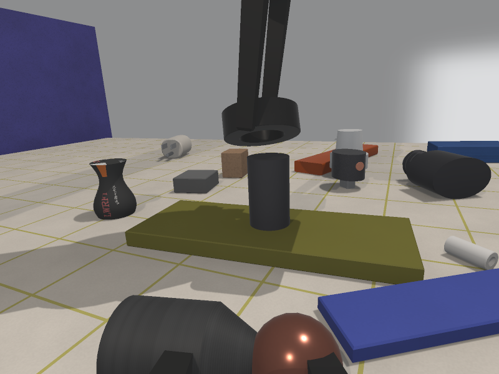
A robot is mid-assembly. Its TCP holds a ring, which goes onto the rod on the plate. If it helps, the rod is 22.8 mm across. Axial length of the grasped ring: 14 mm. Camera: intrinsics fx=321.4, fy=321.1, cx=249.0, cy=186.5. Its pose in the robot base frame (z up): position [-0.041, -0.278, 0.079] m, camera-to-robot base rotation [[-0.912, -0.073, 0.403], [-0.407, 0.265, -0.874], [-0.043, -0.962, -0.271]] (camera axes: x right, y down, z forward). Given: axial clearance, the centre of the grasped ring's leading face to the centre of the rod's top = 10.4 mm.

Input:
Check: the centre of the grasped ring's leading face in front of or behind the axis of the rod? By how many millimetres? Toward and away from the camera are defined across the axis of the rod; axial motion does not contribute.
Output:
Hard to tell from this view: somewhere between 4.0 mm in front and 8.0 mm behind. I'd look again from closer, or from another side.
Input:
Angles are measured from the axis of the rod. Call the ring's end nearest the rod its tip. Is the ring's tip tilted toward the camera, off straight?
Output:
Yes.
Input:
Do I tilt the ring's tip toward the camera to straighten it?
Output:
No.
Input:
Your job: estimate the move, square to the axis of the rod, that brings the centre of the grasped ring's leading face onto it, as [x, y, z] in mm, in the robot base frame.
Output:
[-3.1, 0.2, 0.0]
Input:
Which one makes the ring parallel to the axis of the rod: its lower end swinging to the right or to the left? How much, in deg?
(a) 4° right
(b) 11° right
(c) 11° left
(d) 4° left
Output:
d
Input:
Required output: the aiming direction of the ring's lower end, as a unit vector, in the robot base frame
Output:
[-0.20, 0.32, -0.93]
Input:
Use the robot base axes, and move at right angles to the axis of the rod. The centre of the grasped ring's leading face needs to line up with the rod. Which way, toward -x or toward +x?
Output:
-x
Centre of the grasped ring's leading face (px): (262, 136)
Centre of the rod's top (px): (267, 156)
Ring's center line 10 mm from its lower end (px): (260, 118)
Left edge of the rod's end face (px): (246, 157)
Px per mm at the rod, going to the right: 1.9
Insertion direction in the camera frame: [0.04, 0.96, 0.27]
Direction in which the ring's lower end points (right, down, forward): [0.10, 0.99, -0.11]
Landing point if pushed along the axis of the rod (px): (262, 156)
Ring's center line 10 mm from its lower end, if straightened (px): (261, 117)
